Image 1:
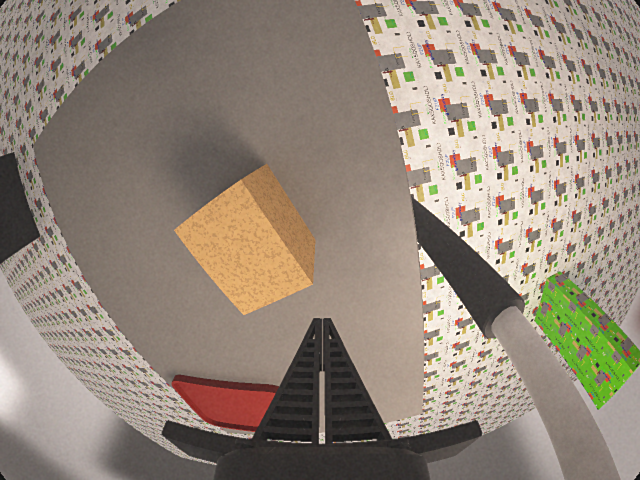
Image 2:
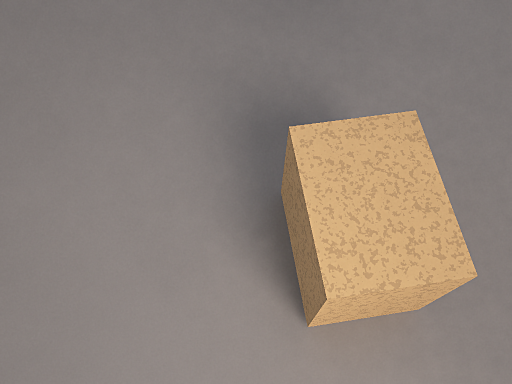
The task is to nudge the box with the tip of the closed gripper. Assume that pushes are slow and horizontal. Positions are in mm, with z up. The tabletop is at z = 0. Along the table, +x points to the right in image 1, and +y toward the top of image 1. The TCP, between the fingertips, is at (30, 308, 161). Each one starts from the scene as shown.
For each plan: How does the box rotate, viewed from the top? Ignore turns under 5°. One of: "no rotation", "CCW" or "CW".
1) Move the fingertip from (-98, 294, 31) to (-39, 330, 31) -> CW
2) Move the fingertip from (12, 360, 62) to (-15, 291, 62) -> CW
